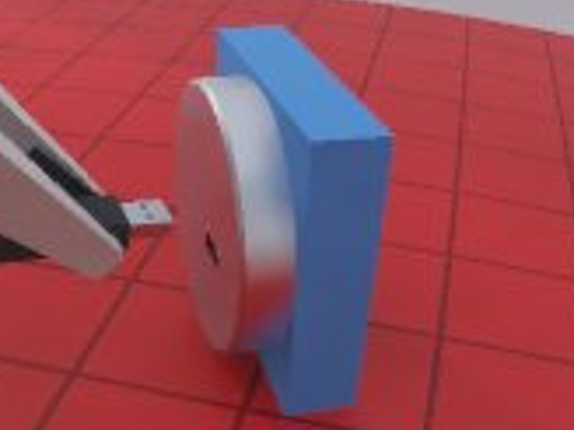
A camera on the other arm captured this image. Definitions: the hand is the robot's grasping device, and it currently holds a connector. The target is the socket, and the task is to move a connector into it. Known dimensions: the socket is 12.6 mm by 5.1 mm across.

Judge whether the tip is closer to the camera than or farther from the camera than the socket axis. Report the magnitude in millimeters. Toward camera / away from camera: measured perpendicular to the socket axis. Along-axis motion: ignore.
Hard to tell from this view: probably between 22.0 mm closer and 4.0 mm closer. I'd look again from closer, or from another side.
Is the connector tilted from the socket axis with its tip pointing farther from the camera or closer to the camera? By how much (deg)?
6 degrees farther
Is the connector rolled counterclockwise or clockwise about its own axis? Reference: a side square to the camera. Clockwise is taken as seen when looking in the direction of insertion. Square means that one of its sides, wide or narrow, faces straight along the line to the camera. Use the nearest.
Clockwise
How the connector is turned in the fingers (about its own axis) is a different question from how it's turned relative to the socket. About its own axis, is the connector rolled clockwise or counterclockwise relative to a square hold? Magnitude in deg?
Can't tell exactly from this view: probably between 20 degrees clockwise and 16 degrees counterclockwise. A closer look or another angle would help.
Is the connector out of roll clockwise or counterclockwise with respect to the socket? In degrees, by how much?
Can't tell exactly from this view: probably between 14 degrees clockwise and 22 degrees counterclockwise. I'd look again from closer, or from another side.
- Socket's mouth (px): (212, 250)
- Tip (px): (167, 217)
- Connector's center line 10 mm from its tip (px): (129, 220)
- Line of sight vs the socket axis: 77 degrees
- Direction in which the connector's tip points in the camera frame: [0.96, -0.13, 0.26]
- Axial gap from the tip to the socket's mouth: 12.4 mm
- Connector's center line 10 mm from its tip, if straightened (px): (129, 221)
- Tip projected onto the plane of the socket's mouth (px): (213, 212)
